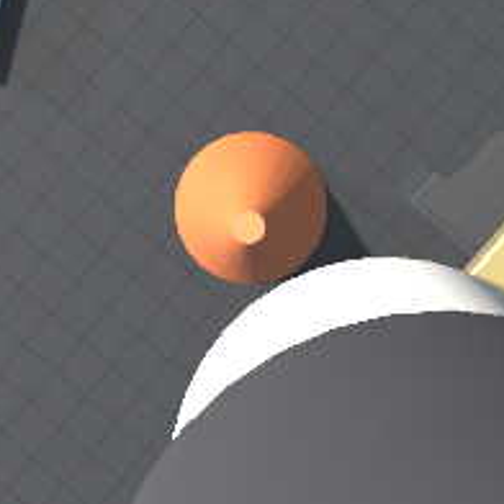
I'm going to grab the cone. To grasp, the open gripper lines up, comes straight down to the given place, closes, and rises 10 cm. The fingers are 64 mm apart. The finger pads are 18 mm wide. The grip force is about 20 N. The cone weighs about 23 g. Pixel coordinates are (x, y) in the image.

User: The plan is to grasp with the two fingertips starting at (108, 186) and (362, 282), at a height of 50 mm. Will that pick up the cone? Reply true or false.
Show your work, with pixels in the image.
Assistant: Way in: clear.
Between the pads: nothing. They close 5 mm short of it.
Answer: false
